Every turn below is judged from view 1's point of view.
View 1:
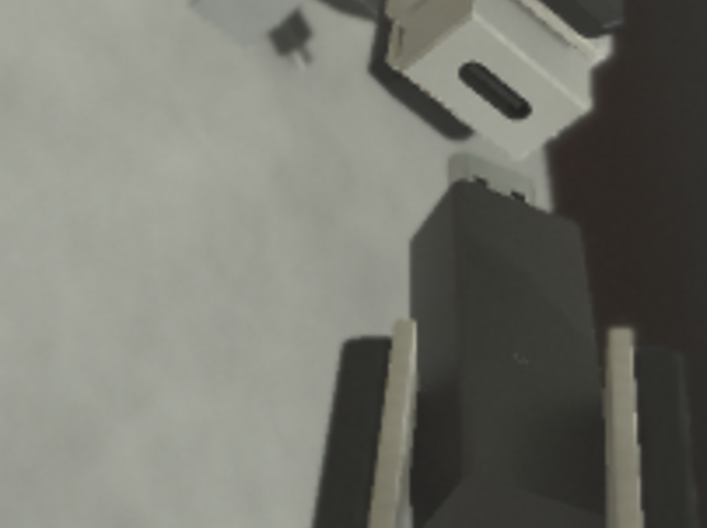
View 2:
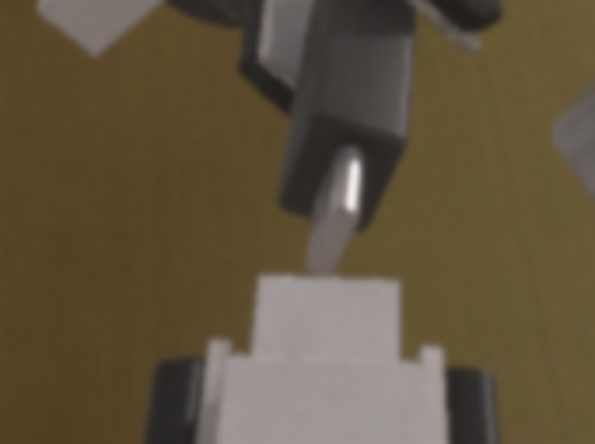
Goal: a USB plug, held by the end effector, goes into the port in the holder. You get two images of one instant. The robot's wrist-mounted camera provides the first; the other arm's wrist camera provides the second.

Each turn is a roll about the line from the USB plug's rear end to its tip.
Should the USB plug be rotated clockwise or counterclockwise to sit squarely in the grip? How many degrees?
counterclockwise, 29°
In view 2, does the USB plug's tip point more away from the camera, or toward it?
toward
